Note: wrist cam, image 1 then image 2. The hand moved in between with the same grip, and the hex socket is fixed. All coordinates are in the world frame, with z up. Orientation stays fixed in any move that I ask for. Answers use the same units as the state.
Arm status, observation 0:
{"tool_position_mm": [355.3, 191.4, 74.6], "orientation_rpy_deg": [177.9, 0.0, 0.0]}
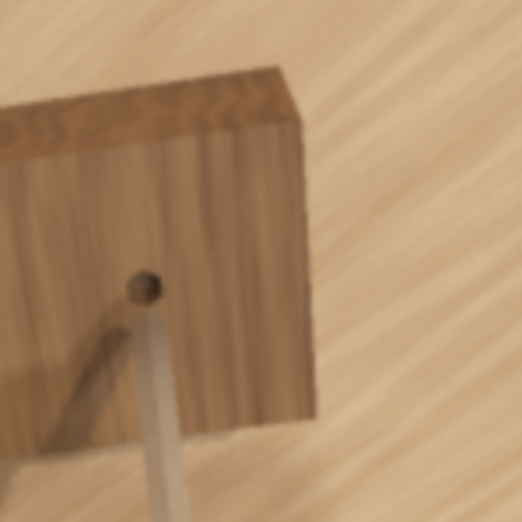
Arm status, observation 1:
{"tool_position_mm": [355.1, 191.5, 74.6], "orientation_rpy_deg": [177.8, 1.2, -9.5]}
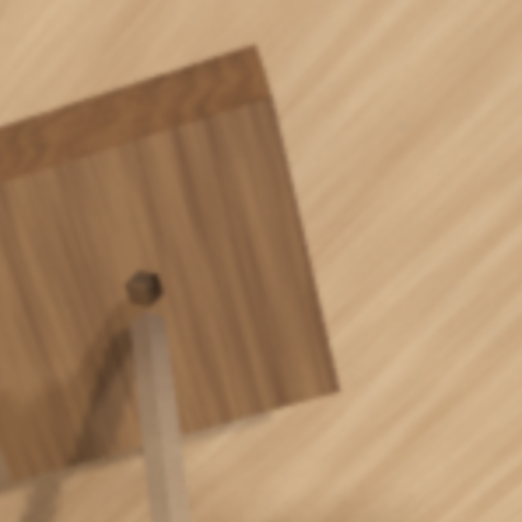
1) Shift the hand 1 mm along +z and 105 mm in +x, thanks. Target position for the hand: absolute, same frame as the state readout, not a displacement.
[460.1, 191.5, 75.6]
